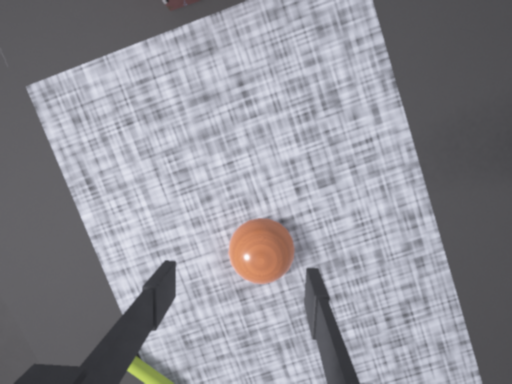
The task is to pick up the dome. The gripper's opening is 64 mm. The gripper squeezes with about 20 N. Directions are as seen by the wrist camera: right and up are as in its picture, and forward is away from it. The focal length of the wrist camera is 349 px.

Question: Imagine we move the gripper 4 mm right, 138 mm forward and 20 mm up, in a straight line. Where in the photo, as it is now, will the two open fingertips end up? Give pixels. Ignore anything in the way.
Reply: (216, 218) and (288, 221)

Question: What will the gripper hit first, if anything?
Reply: Nothing

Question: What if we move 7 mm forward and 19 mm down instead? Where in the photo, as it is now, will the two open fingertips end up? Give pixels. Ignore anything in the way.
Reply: (179, 311) and (302, 318)

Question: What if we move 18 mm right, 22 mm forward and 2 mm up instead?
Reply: (217, 265) and (331, 271)
